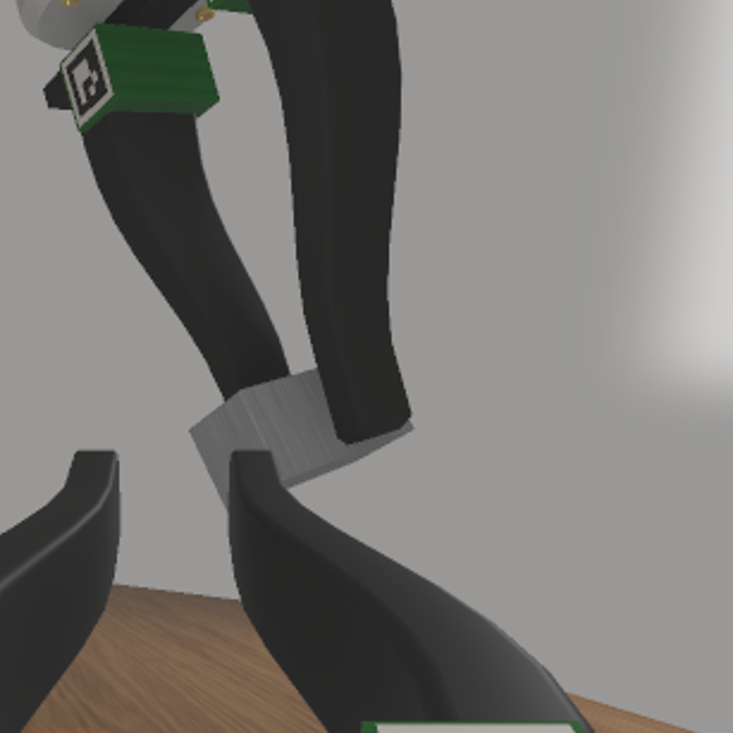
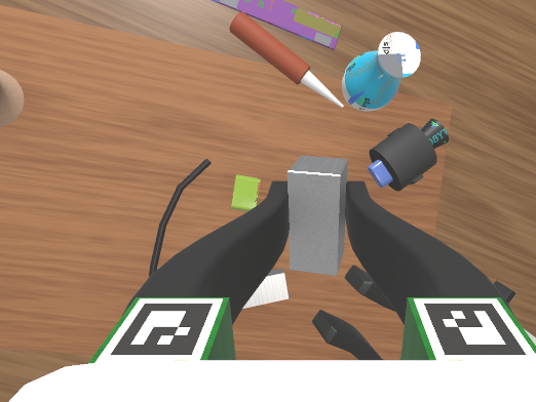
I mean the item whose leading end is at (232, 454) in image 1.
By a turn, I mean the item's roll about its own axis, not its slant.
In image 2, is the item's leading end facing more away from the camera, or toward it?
Away
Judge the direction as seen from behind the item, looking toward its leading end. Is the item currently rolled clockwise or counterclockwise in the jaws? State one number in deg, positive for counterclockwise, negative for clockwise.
-12
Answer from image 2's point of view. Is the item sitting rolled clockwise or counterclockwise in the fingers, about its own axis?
Clockwise
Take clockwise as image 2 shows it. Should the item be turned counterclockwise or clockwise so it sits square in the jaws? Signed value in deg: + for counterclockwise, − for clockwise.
12
